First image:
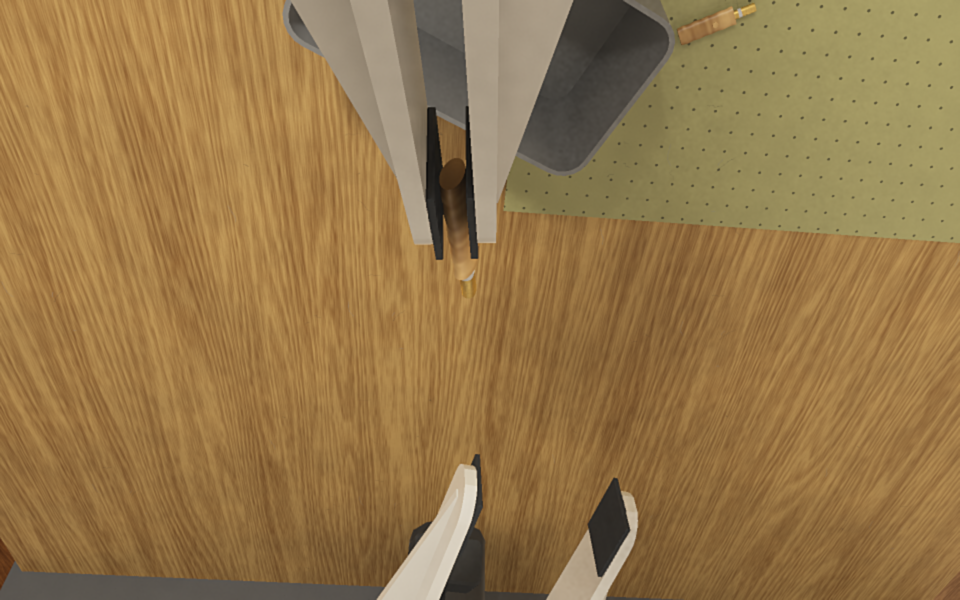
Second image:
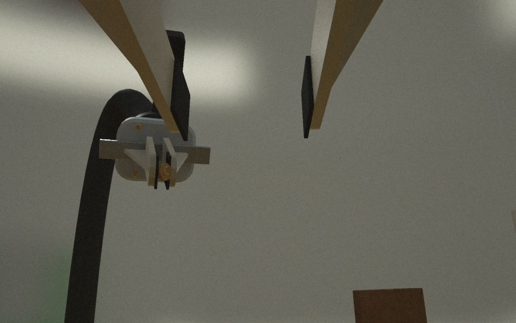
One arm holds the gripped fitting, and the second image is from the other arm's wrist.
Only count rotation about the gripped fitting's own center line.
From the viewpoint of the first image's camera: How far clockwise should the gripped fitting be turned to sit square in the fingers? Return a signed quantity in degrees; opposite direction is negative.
-13.1
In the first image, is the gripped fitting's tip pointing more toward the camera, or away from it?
away
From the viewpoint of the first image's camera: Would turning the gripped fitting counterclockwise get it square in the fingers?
yes
